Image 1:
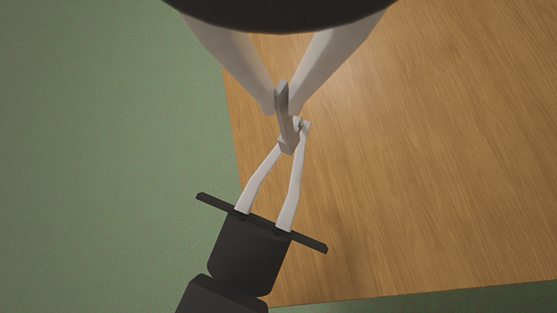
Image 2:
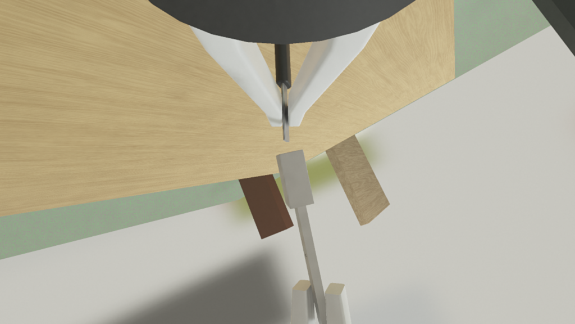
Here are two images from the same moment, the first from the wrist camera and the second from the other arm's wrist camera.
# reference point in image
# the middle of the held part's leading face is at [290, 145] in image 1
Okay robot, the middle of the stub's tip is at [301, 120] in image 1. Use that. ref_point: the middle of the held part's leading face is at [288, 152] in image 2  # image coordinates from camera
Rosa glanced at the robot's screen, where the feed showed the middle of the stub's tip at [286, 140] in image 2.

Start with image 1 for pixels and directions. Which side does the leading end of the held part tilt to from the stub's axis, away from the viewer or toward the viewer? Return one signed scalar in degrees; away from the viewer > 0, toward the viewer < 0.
-8.8

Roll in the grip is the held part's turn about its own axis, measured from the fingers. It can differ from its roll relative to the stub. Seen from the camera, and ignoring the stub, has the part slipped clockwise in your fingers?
Yes

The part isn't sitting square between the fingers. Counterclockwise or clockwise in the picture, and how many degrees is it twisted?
Clockwise, 29.0°

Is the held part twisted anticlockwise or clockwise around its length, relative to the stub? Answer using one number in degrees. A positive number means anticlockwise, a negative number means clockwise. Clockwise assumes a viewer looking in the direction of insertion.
-23.5

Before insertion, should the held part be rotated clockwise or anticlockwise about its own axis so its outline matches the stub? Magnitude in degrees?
Anticlockwise, 23.5°

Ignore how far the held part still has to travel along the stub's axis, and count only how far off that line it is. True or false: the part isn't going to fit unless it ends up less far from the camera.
False

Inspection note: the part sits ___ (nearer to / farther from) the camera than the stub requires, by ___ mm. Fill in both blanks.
Nearer to, 27.0 mm

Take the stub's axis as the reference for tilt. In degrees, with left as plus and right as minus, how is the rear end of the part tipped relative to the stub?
+8.0°

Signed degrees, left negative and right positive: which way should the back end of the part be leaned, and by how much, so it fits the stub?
+8.0°

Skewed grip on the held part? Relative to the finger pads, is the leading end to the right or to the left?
Right
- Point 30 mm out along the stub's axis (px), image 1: [304, 109]
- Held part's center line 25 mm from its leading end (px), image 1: [288, 133]
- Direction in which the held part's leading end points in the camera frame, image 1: [0.13, 0.34, 0.93]
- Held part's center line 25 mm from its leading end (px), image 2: [299, 206]
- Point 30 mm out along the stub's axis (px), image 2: [288, 194]
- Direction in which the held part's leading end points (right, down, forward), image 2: [-0.21, -0.98, -0.02]
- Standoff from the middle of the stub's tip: 10.6 mm
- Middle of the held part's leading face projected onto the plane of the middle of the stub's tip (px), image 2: [287, 129]
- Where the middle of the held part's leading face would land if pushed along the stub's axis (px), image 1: [290, 148]

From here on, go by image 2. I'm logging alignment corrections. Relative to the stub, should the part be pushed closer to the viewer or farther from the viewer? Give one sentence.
It should be pushed farther from the viewer.

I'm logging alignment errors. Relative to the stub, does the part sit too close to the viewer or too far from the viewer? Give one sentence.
It sits too close to the viewer.
